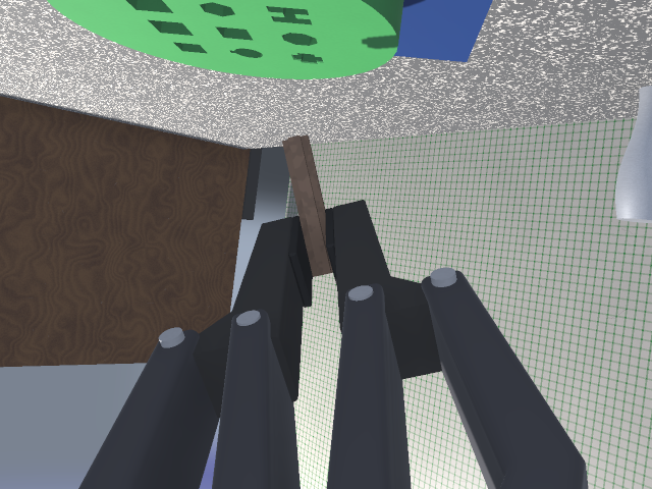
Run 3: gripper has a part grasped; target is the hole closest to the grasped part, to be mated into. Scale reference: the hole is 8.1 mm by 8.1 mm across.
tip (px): (295, 138)
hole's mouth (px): (307, 58)
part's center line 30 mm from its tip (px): (320, 246)
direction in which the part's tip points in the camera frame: [-0.22, -0.97, 0.03]
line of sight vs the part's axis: 78°
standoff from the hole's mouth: 0.0232 m
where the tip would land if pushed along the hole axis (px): (305, 53)

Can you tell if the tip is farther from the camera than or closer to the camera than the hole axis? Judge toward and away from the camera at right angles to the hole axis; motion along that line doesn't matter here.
closer

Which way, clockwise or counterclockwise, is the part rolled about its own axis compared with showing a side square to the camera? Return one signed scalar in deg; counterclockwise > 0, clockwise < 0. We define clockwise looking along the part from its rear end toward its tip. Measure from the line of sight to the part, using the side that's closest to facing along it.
6

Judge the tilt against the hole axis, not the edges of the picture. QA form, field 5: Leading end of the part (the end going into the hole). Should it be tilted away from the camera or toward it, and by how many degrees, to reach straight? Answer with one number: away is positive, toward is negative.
-4°

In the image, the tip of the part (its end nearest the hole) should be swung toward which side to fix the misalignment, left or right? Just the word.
right

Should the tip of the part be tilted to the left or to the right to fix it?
The tip should be tilted to the right.
